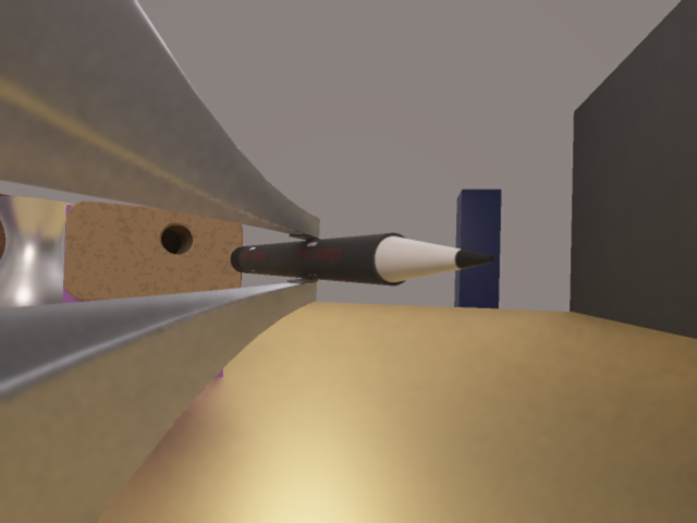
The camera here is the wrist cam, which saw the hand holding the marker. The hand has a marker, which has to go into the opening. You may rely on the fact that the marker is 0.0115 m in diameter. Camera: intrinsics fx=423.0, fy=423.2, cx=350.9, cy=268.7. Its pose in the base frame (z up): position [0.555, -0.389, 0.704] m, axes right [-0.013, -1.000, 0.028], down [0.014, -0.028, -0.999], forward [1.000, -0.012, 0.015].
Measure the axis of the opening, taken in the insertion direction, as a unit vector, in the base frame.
[0.86, 0.52, 0.00]
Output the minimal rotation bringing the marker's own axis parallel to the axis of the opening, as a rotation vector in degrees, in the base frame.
[0, 1, 0]
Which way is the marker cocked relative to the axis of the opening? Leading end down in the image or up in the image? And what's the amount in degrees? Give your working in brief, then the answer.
Leading end at (242, 259)
50 mm back along its center line: (288, 259)
If it were straight, that would be at (289, 257)
The difference has a component of 2.5 px down in the image
At about 3.03 px/mm, that's 2.5 / 3.03 = 0.8 mm
Its back end leans asin(0.8 / 50) = 1° that way, so its leading end points up in the image
Final answer: Up, 1°
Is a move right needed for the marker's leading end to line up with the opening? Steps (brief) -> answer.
Leading end at (242, 259), opening at (177, 239)
Gap along the axis ≈ 76.2 mm
Pushed straight in, it lands at (202, 261)
Its miss has a component of 24.7 px right
Scale that way ≈ 1.83 px/mm
Offset = 24.7 / 1.83 = 13.5 mm
Final answer: No
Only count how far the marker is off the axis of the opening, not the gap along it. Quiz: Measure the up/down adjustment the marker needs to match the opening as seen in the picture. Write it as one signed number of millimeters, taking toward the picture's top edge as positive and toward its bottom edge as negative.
+12.5 mm
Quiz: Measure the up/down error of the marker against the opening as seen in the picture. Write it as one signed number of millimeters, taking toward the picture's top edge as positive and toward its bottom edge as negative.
-12.5 mm
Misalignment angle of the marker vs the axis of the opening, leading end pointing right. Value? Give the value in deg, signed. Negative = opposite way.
0
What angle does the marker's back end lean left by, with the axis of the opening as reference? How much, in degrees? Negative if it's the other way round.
0
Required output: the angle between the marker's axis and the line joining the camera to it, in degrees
17°
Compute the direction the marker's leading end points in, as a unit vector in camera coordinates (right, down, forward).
[-0.52, -0.02, 0.85]
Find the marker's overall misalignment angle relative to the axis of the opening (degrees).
1°
